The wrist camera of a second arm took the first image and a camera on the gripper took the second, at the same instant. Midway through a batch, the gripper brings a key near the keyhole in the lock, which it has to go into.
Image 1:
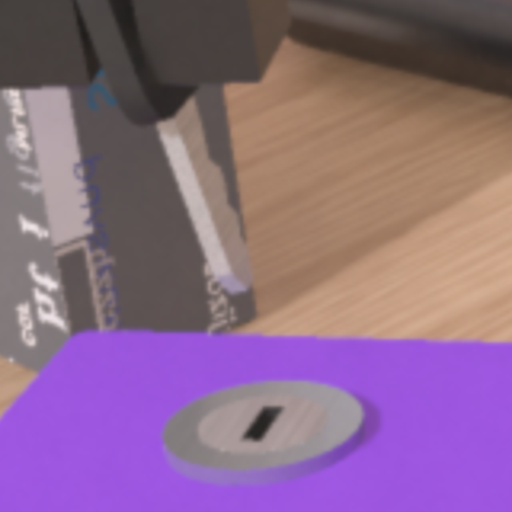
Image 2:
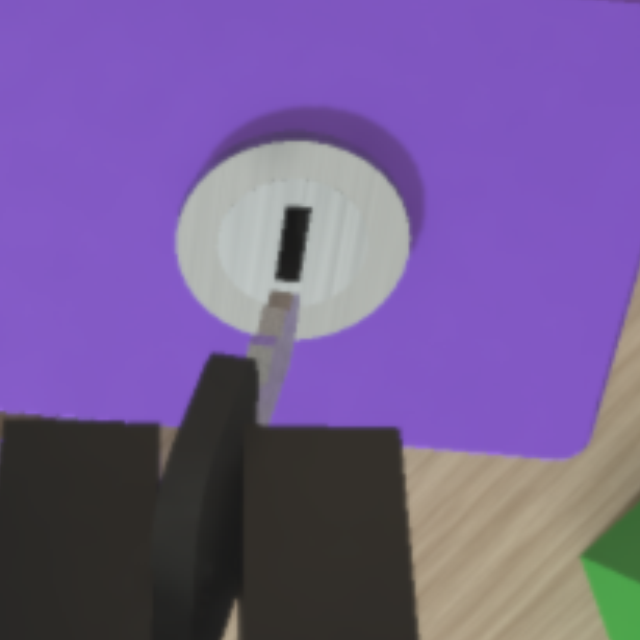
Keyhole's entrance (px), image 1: (262, 423)
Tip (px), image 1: (241, 287)
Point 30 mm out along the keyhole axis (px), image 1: (222, 155)
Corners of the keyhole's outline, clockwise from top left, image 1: (263, 406), (285, 407), (261, 441), (239, 440)
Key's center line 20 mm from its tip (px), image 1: (174, 107)
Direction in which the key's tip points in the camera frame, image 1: [0.26, 0.85, 0.45]
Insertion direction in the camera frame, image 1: [0.05, 0.86, 0.51]
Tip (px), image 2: (287, 304)
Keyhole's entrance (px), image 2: (292, 244)
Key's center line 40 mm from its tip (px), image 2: (176, 609)
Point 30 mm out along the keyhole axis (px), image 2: (303, 450)
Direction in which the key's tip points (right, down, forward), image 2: [0.22, -0.57, 0.79]
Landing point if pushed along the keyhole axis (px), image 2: (283, 214)
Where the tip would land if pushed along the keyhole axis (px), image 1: (260, 410)
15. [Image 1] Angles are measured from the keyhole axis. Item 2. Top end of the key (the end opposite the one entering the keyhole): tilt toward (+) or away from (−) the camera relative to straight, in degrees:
-6°
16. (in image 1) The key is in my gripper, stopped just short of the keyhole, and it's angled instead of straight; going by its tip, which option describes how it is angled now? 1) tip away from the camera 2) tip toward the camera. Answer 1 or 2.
2
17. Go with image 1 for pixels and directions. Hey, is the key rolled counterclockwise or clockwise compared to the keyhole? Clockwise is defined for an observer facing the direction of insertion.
Counterclockwise
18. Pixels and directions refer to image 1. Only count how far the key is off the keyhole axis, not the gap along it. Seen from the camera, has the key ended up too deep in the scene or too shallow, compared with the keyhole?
Too deep
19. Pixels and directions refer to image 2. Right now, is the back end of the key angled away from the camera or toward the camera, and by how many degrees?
Toward the camera, 3 degrees
